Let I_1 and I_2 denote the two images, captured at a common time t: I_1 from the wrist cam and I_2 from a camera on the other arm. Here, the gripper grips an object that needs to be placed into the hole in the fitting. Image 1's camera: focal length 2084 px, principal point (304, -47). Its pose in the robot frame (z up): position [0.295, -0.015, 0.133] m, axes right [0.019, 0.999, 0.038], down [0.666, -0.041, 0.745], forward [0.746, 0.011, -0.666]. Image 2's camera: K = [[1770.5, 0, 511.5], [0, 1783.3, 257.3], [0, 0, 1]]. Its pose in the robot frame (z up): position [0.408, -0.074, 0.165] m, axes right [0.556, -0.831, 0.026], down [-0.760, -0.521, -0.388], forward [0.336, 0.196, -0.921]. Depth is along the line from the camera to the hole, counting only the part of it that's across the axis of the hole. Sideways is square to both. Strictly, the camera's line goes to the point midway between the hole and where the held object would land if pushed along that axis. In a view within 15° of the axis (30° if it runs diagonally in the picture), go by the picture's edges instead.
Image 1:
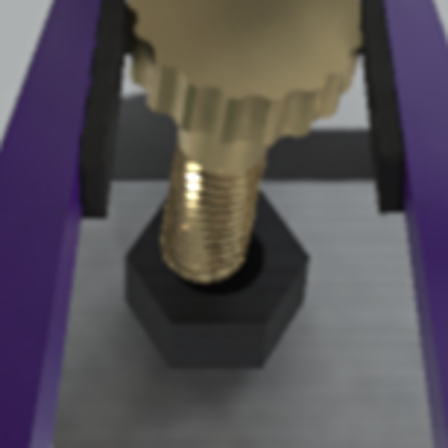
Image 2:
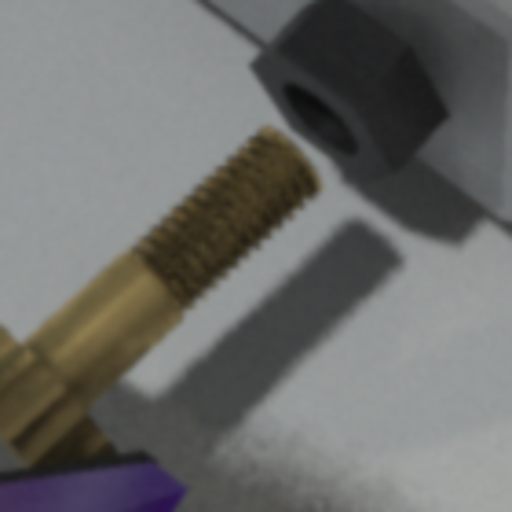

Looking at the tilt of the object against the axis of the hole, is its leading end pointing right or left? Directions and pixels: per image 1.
left
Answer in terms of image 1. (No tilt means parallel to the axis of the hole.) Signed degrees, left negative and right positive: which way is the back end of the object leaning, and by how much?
+4.5°
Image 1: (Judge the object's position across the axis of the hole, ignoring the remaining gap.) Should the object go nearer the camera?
No
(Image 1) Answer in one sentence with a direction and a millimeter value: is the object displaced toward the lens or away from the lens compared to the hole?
It is displaced 2.5 mm toward the lens.
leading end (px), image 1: (202, 246)
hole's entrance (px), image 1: (217, 255)
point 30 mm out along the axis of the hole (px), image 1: (230, 55)
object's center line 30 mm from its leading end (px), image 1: (242, 38)
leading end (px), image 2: (293, 157)
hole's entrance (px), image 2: (320, 119)
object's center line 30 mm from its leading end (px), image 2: (31, 396)
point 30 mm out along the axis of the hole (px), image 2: (86, 366)
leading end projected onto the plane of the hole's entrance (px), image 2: (332, 117)
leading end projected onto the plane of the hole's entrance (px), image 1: (201, 277)
